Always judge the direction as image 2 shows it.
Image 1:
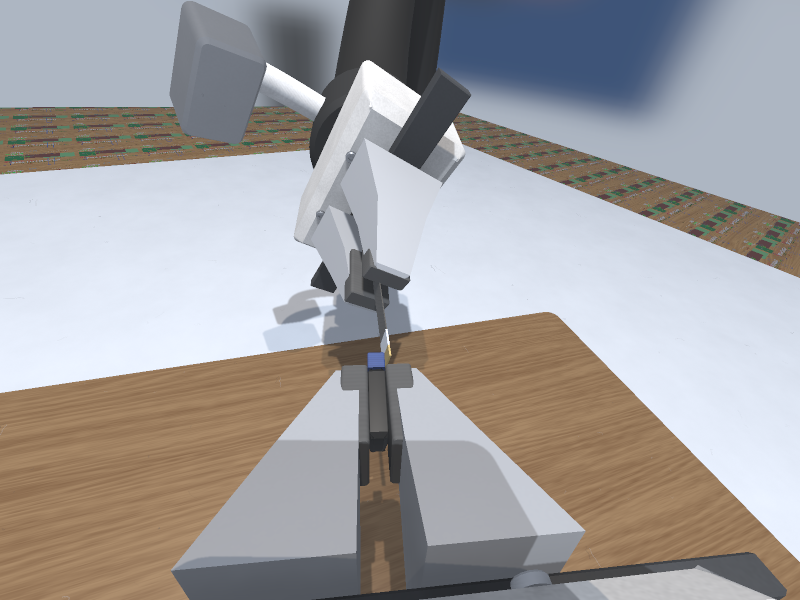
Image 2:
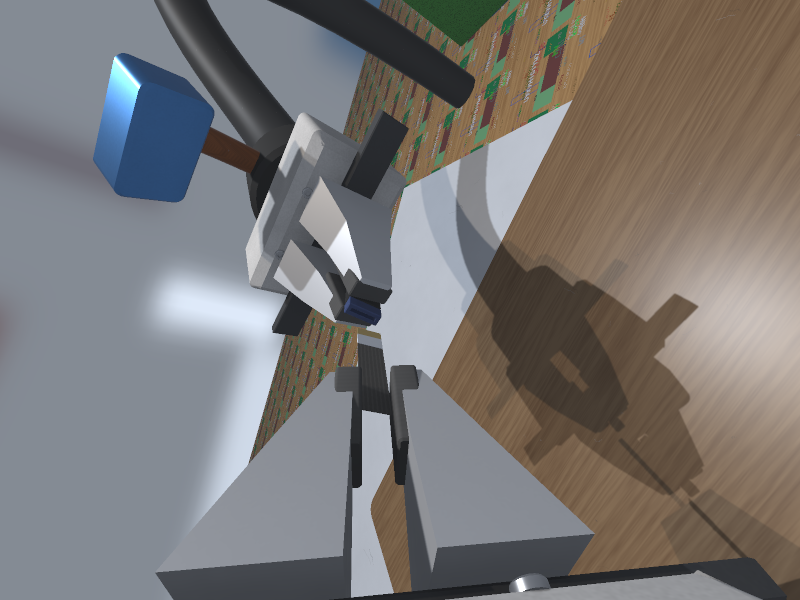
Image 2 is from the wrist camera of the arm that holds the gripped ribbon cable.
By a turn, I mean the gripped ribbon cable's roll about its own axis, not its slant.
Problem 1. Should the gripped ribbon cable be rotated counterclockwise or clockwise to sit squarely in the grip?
counterclockwise
